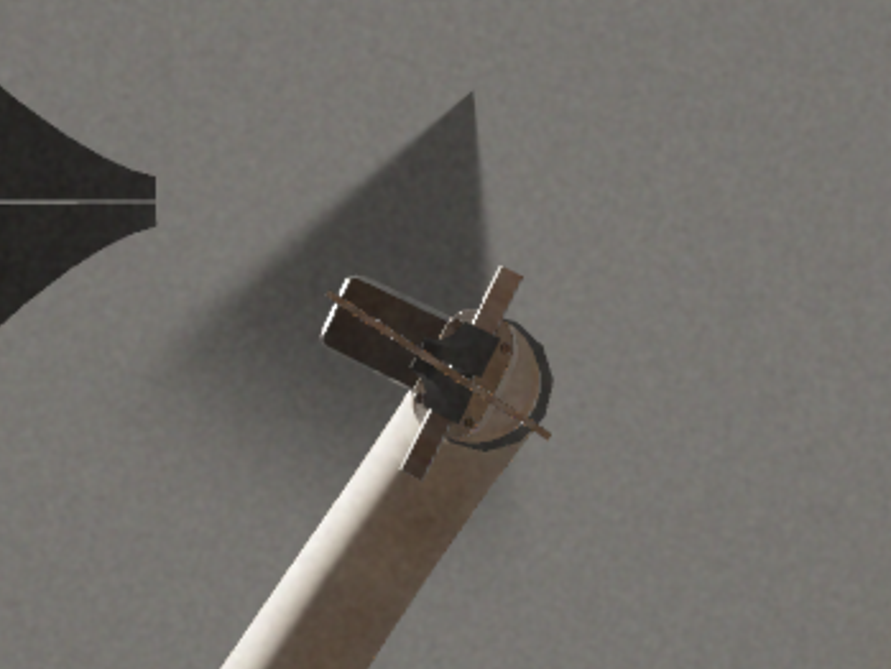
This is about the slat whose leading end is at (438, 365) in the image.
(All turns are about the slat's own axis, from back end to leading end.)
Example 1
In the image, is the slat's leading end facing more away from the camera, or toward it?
Toward

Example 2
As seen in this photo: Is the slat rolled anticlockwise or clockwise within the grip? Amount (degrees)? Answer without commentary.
Clockwise, 7 degrees

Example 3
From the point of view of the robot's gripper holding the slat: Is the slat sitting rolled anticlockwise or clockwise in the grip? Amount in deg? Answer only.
Anticlockwise, 7 degrees

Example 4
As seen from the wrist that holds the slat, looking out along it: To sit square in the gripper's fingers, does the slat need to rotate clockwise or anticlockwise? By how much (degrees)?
Clockwise, 7 degrees
